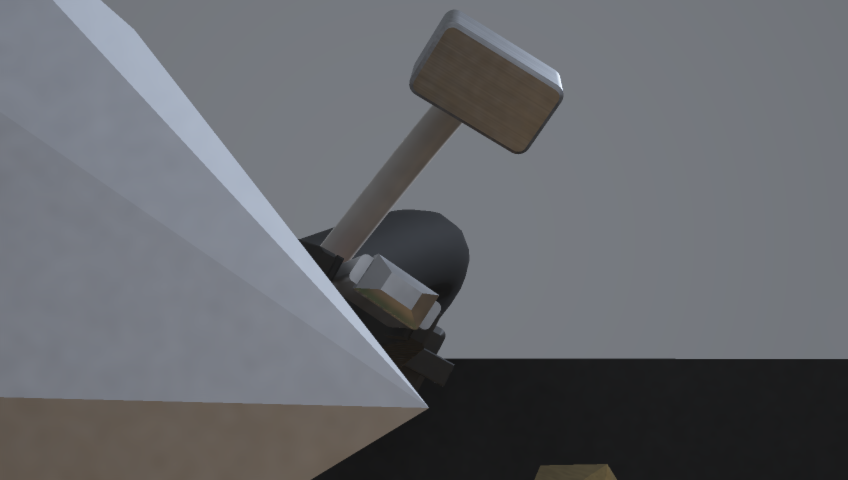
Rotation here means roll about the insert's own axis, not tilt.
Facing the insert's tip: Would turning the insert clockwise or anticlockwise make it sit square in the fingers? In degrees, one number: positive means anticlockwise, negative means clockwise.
5
